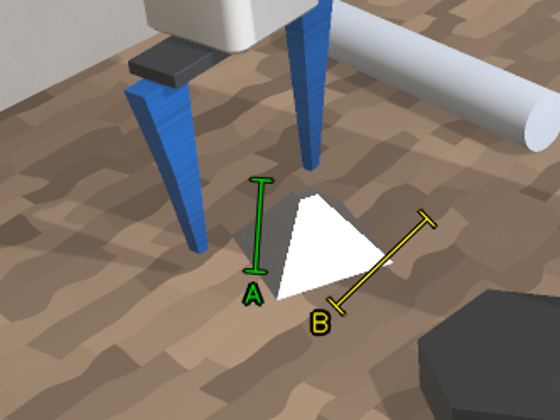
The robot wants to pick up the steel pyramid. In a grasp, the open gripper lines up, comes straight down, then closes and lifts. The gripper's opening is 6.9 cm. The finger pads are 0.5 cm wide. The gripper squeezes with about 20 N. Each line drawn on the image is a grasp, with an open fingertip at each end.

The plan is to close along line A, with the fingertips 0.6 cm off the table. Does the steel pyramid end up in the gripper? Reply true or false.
false
